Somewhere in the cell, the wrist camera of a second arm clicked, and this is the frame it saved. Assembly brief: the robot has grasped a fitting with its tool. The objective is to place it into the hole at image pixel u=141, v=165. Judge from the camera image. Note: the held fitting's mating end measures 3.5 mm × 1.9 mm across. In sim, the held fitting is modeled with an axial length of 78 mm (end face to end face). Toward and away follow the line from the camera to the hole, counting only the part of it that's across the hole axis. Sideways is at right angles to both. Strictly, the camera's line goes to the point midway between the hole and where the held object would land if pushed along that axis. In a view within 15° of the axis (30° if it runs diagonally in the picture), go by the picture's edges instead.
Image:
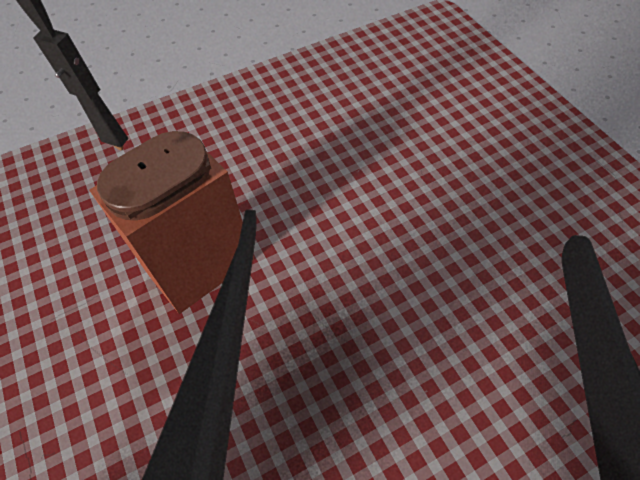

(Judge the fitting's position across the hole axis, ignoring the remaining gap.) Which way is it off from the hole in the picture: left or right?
Left
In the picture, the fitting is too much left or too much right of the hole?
Too much left
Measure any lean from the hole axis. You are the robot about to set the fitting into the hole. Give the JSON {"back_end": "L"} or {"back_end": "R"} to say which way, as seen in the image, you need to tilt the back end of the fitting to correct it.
{"back_end": "R"}
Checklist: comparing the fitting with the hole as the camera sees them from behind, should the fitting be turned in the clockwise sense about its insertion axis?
Yes
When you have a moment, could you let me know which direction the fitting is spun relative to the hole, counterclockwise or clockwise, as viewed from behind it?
Counterclockwise
